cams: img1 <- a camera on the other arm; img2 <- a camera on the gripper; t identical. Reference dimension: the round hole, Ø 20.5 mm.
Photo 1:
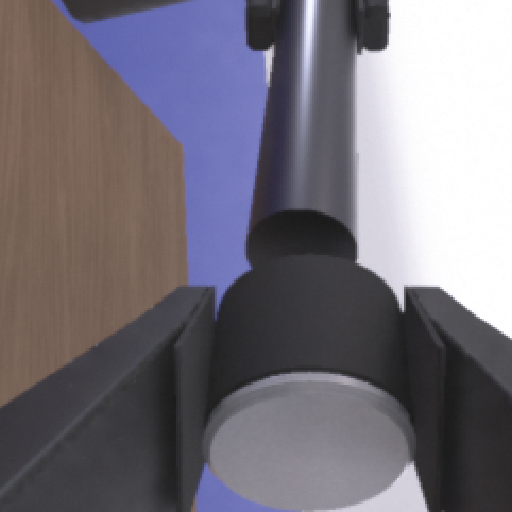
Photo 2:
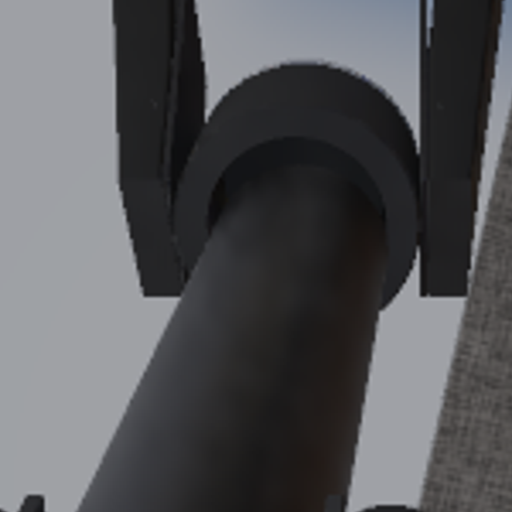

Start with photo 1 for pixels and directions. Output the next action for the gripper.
Tilt the grasped rod's tail end 2 deg to the left, pivoting on its tip. Shift the grasped rod 1 mm to the right and 1 mm further from the camera. Then slide it straight in.
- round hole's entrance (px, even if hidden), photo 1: (309, 320)
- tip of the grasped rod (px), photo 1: (301, 252)
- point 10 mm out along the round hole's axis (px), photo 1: (309, 275)
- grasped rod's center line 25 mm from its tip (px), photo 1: (307, 162)
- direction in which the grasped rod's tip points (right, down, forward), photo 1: [-0.02, 0.63, -0.78]
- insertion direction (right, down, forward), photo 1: [0.01, 0.63, -0.77]
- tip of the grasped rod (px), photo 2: (301, 250)
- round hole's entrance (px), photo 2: (297, 225)
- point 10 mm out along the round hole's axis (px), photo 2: (291, 252)
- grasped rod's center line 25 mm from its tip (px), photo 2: (275, 331)
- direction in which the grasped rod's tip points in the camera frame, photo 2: [0.04, -0.43, 0.90]
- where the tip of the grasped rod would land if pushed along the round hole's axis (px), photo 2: (308, 213)
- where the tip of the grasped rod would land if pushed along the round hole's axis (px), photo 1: (300, 314)
